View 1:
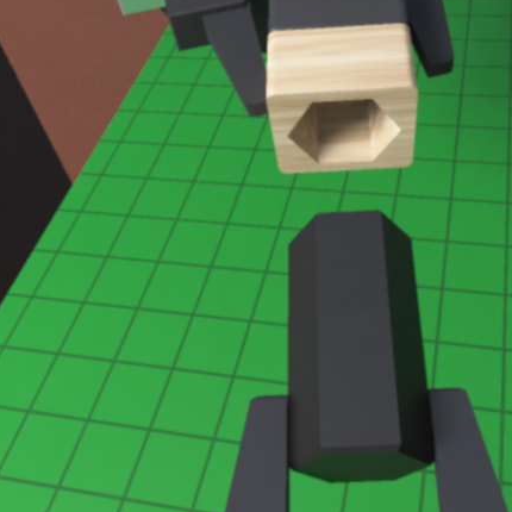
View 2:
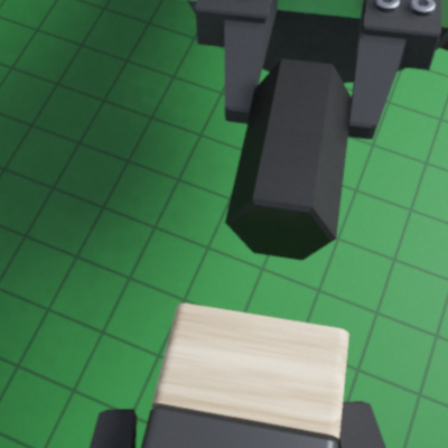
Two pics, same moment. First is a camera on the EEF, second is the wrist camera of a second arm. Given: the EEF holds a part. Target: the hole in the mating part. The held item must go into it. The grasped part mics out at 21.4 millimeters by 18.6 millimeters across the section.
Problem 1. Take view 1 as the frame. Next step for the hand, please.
It's lined up and straight, so push it straight in.
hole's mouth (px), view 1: (343, 133)
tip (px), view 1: (349, 237)
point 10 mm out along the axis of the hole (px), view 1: (346, 175)
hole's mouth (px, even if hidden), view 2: (259, 347)
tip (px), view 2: (279, 234)
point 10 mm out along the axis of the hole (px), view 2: (268, 295)
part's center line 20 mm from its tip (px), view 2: (293, 153)
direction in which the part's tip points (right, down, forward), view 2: [-0.19, 0.81, -0.55]
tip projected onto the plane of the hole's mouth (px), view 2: (259, 347)
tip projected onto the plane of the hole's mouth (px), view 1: (343, 133)
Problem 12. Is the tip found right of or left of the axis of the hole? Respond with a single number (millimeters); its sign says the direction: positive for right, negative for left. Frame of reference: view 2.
0.0
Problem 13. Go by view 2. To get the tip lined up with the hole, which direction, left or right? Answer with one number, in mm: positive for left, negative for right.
0.0
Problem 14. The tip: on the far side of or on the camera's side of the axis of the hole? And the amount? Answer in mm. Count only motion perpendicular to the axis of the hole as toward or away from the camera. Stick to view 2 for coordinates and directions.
0.0 mm
